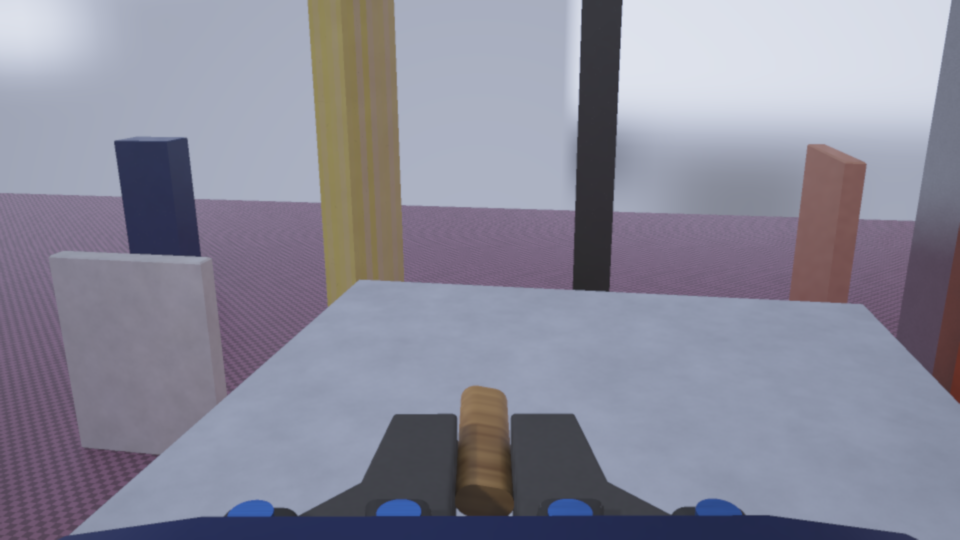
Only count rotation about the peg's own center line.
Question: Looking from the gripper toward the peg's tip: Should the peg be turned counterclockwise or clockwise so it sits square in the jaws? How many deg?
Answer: counterclockwise, 11°
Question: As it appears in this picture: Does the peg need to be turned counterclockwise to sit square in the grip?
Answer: yes
